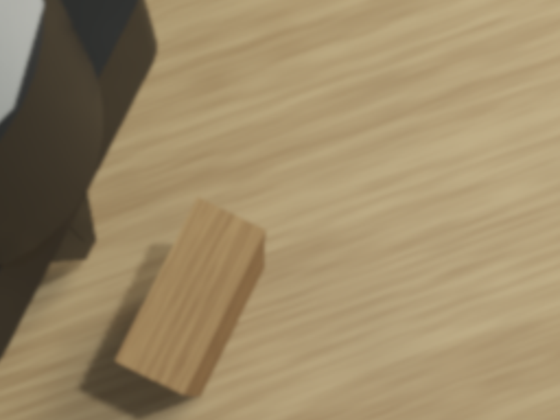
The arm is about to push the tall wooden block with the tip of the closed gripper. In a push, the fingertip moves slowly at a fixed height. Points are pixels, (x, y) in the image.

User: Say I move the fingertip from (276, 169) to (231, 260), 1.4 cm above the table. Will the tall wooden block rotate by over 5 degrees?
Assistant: No
